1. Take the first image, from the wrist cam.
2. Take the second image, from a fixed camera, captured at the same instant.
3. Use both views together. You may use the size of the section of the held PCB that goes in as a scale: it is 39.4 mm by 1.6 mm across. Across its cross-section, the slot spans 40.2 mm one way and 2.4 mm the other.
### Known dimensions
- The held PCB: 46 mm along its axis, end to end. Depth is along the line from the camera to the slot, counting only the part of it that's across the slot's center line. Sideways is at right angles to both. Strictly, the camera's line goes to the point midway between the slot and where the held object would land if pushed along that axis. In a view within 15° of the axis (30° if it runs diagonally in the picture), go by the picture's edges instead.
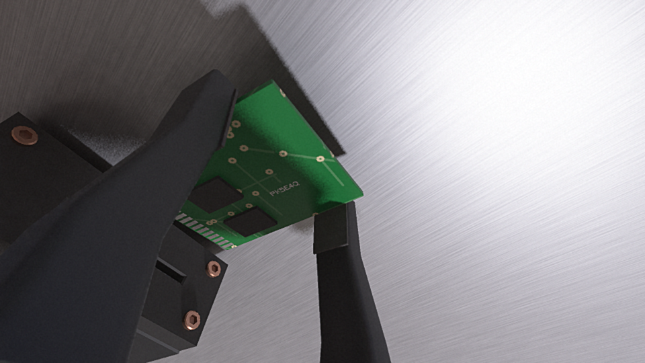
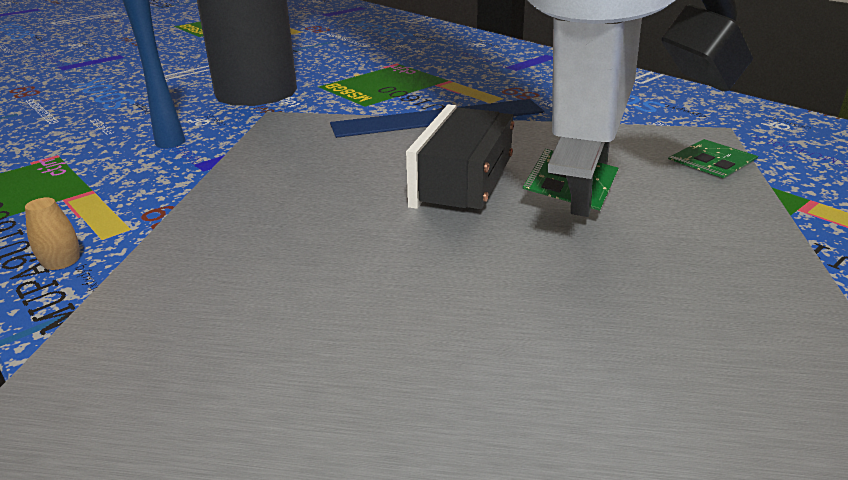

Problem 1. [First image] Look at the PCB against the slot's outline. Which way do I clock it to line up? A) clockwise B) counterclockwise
A
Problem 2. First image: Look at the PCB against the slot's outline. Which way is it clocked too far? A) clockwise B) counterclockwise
B
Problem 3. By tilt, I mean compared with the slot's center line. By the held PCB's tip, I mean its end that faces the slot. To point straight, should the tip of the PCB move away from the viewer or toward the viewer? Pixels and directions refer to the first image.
away
